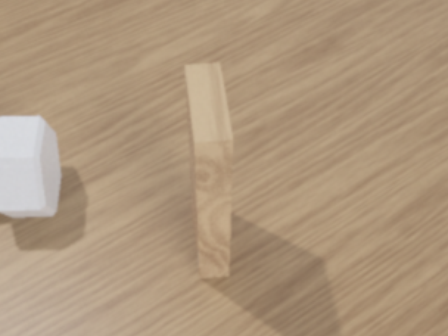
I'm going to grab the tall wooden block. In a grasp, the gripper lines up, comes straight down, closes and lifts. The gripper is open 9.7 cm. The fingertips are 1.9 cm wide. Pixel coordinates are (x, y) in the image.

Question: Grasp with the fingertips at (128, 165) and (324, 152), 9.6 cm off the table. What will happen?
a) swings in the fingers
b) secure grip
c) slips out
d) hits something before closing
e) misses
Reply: b
